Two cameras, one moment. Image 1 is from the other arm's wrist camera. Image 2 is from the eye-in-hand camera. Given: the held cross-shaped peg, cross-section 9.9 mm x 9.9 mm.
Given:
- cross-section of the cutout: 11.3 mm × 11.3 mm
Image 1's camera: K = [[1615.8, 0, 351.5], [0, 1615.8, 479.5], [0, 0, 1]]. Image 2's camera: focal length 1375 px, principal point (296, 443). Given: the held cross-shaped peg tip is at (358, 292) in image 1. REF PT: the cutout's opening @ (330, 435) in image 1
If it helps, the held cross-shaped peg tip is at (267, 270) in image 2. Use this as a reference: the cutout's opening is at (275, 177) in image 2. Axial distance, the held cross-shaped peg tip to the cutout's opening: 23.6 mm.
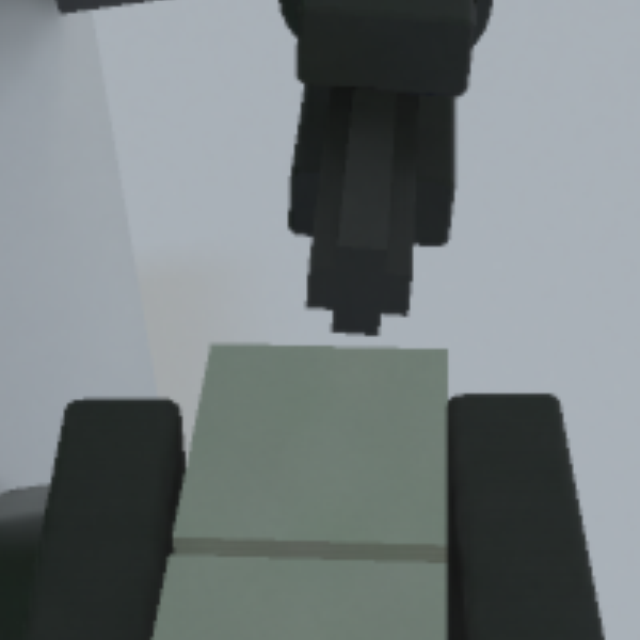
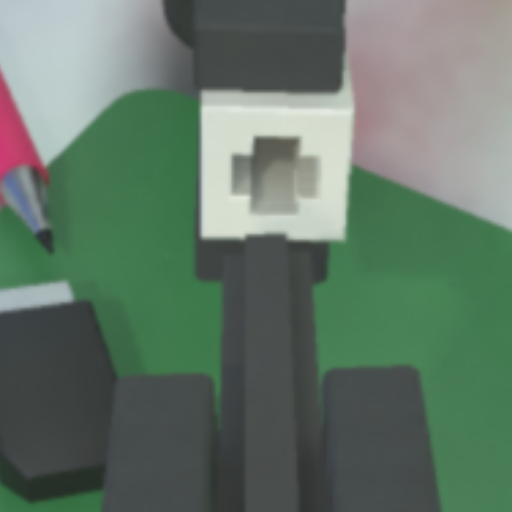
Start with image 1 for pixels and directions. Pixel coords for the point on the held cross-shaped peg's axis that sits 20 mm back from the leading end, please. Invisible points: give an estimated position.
(367, 185)

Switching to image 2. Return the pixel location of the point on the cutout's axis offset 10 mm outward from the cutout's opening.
(276, 218)

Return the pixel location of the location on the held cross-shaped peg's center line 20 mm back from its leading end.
(269, 378)

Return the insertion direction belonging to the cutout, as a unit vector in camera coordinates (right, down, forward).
[-0.03, -0.65, 0.76]

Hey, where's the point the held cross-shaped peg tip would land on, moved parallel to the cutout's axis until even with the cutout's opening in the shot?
(265, 168)

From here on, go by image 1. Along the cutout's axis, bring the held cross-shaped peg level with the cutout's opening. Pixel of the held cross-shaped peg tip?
(346, 448)

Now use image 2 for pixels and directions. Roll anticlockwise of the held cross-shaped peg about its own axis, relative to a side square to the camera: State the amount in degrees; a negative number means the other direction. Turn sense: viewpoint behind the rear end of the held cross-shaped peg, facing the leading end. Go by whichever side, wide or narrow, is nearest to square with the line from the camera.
1

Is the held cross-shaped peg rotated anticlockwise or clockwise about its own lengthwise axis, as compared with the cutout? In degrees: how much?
4° anticlockwise

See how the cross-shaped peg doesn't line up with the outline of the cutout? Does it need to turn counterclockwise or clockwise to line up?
clockwise

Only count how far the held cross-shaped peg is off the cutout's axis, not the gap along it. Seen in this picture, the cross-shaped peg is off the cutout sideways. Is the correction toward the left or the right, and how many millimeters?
Toward the right, 1 mm

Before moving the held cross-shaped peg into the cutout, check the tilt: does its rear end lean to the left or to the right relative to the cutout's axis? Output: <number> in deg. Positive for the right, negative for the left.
0

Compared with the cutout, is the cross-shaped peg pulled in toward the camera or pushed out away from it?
Pulled in

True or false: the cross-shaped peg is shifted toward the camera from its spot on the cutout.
True
